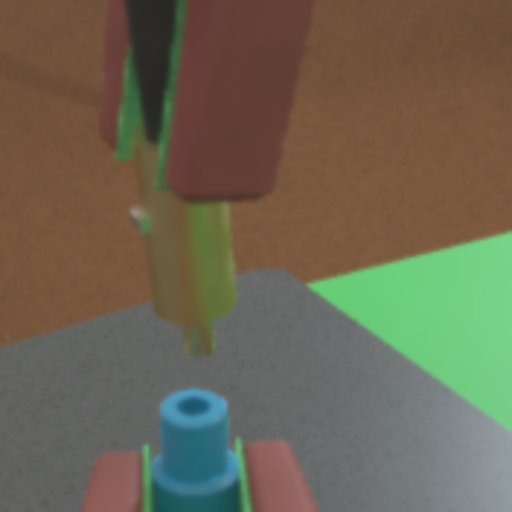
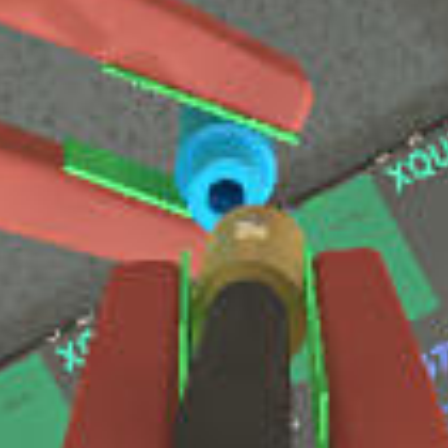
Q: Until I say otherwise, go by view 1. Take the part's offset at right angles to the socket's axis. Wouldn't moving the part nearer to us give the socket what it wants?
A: Yes
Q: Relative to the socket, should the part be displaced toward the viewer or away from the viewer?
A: Toward the viewer
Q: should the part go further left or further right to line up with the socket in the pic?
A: further left
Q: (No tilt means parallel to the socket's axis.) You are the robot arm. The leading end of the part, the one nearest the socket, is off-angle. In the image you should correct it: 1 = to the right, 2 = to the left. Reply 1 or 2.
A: 2
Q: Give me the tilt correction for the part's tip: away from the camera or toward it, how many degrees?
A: Toward the camera, 5°
